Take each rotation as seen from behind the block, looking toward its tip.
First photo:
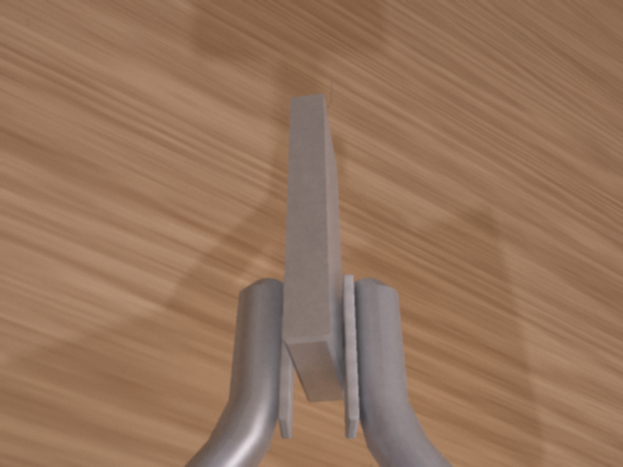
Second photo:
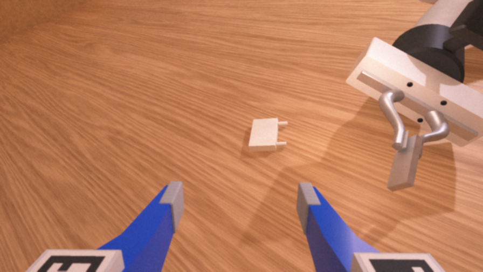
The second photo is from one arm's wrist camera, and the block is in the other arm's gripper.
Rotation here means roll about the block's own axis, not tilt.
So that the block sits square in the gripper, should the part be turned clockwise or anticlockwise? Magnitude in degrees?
clockwise, 9°
